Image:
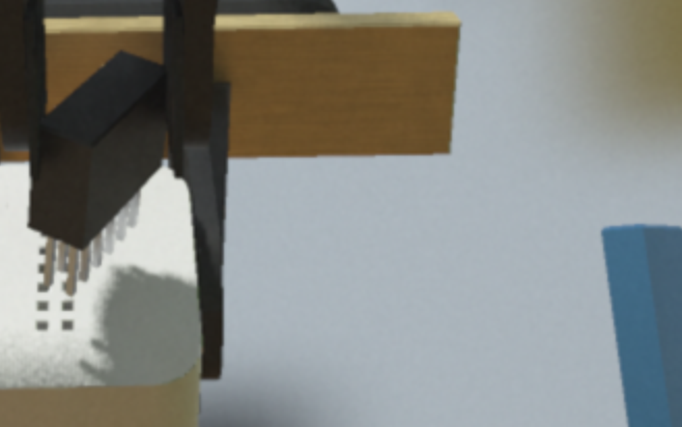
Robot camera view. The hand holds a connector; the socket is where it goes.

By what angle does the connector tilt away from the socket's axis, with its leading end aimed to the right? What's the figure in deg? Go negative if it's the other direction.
-6
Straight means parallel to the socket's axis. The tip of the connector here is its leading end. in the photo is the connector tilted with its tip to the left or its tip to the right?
left
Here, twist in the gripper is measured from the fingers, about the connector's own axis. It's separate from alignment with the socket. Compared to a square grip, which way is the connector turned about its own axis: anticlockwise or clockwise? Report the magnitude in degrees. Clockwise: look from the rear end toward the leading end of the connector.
30 deg clockwise
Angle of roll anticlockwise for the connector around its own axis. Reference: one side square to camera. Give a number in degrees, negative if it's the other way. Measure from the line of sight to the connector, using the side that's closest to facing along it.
-26
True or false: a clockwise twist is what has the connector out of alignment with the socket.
True
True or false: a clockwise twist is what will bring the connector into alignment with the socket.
False
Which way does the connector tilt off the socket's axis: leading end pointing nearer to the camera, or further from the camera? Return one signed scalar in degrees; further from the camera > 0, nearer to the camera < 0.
-8
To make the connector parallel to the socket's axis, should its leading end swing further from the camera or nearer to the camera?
further
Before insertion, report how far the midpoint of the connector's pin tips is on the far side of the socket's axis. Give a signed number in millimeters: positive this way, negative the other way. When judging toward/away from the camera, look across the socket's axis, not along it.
-2.2
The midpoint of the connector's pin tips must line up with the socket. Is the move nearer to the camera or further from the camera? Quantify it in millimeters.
2.2 mm further
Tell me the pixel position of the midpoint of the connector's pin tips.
(91, 253)
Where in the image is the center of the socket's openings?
(56, 277)
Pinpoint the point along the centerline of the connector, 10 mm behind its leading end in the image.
(99, 173)
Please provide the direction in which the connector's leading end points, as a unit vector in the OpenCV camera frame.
[-0.08, 0.85, 0.51]
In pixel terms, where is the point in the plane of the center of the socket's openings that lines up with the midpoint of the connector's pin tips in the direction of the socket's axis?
(92, 291)
